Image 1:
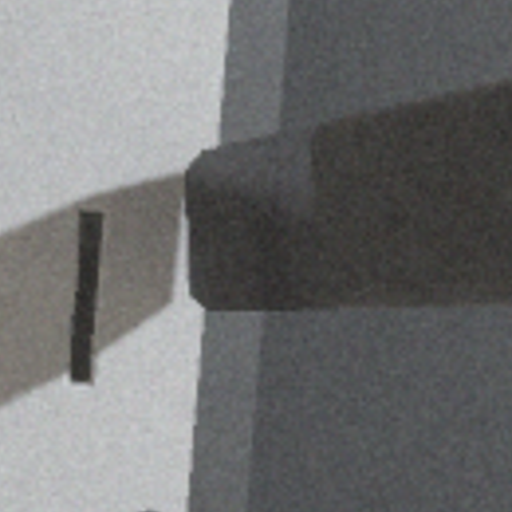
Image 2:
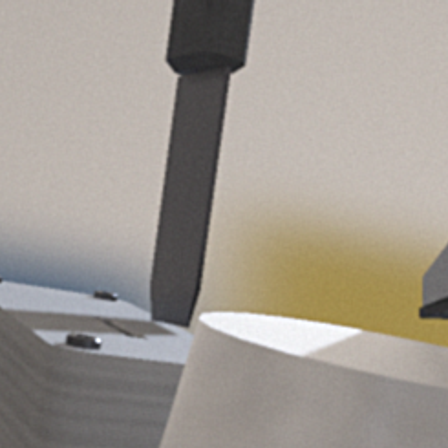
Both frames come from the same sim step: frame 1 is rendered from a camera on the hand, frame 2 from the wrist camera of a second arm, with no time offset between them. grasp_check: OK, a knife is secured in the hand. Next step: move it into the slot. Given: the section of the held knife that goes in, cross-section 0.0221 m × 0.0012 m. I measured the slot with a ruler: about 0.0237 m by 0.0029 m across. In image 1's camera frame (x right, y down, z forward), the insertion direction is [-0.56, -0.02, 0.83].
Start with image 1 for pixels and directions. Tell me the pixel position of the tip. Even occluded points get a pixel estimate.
(188, 232)
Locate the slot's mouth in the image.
(87, 297)
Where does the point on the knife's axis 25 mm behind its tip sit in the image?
(257, 224)
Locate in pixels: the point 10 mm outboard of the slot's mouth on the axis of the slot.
(109, 303)
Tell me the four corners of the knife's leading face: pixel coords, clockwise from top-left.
(184, 171), (188, 171), (192, 293), (188, 294)
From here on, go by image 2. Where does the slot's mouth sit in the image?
(119, 327)
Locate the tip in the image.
(169, 324)
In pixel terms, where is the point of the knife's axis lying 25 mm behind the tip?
(185, 204)
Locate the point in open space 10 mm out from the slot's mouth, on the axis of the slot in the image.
(127, 275)
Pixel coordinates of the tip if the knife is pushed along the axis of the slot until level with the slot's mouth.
(168, 328)
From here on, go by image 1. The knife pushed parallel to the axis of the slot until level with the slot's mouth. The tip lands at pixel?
(186, 232)
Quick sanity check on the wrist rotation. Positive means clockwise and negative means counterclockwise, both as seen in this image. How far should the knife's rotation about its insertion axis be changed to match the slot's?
5°
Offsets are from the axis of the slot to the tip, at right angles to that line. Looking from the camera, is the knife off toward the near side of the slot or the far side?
Far side
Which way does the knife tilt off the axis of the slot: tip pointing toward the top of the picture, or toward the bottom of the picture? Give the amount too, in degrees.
Down, 5°
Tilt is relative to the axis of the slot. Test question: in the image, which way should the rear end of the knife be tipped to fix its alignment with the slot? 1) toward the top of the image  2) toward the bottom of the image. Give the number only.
2
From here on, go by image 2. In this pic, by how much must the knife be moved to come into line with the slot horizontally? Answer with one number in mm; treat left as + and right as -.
+9.4 mm
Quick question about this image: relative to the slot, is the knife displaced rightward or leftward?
It's displaced rightward.
